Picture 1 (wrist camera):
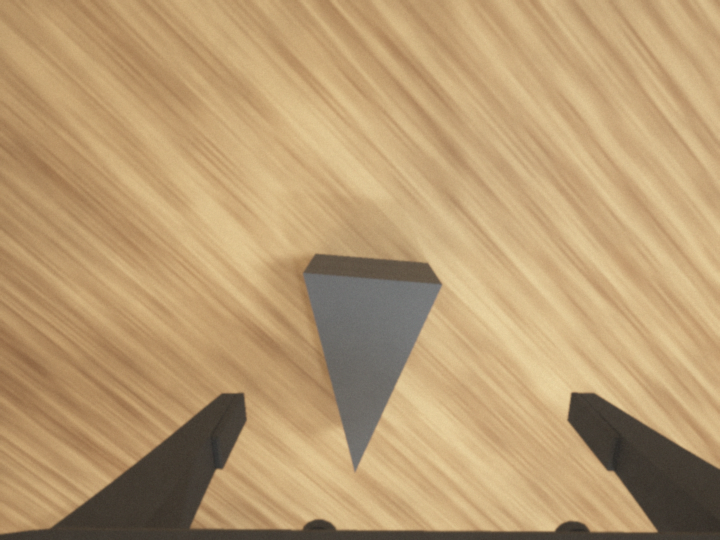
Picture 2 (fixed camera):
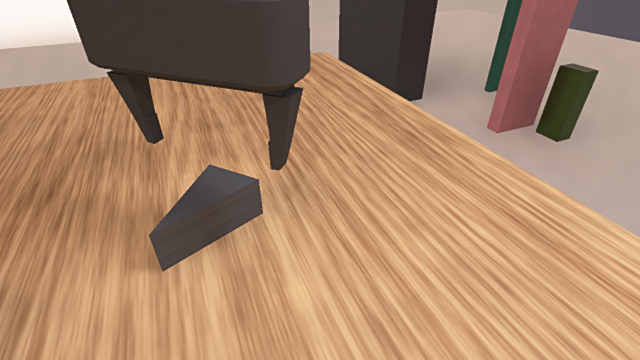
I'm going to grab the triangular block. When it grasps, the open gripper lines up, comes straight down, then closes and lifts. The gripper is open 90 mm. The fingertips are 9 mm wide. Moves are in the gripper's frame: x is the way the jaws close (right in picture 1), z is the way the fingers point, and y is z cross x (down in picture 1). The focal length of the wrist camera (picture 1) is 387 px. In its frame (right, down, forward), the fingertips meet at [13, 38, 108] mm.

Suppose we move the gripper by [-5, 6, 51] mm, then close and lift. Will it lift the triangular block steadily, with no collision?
Yes

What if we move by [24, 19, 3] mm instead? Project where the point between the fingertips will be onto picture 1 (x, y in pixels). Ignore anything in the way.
[484, 454]

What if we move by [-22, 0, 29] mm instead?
[335, 357]
